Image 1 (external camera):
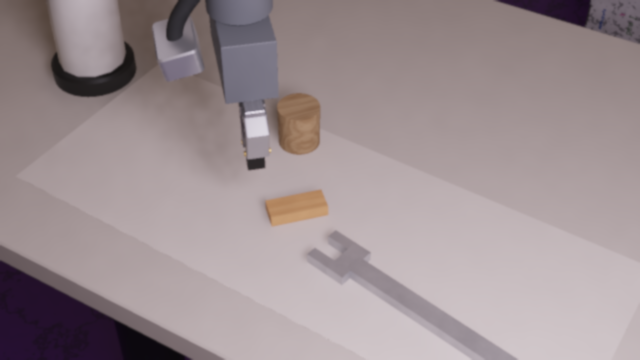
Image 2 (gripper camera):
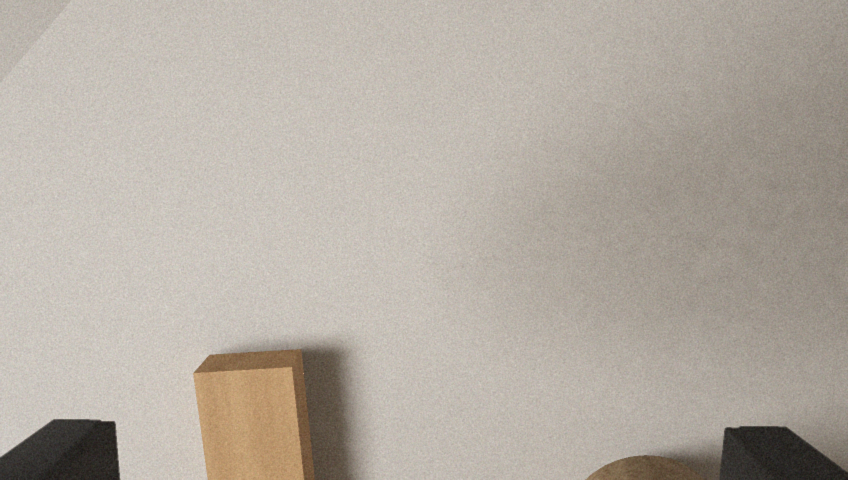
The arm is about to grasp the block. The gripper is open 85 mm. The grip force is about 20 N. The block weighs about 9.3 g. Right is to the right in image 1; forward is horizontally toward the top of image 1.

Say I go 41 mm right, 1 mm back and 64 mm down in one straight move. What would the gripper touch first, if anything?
The cylinder
